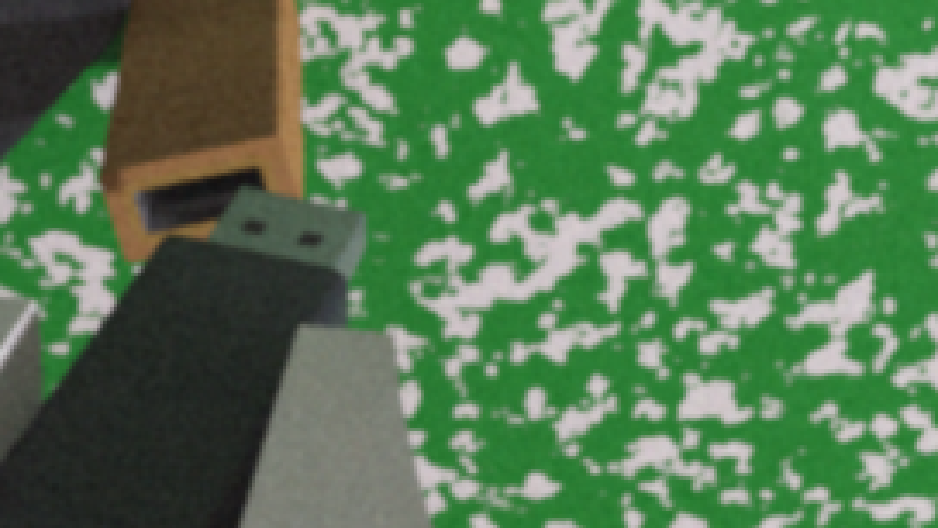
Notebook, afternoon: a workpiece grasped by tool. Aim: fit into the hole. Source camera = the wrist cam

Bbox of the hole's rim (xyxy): [132, 164, 271, 235]
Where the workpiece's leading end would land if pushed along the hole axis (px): (301, 144)
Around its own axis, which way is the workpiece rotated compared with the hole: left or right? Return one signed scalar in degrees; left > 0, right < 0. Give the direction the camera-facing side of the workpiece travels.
-14
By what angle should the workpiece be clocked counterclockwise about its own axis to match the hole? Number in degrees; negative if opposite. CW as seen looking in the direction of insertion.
14
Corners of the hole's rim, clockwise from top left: (132, 191), (259, 164), (271, 208), (146, 235)
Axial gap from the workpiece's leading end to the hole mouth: 12.1 mm
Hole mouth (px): (202, 200)
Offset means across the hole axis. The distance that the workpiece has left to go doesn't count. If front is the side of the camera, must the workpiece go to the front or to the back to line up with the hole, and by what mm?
To the back, 6.6 mm.
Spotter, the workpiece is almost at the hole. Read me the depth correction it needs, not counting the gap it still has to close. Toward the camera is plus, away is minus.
-6.6 mm
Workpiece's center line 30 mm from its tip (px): (167, 446)
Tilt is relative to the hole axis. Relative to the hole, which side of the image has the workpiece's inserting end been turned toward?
Right
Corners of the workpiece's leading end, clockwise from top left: (241, 184), (367, 210), (365, 252), (241, 225)
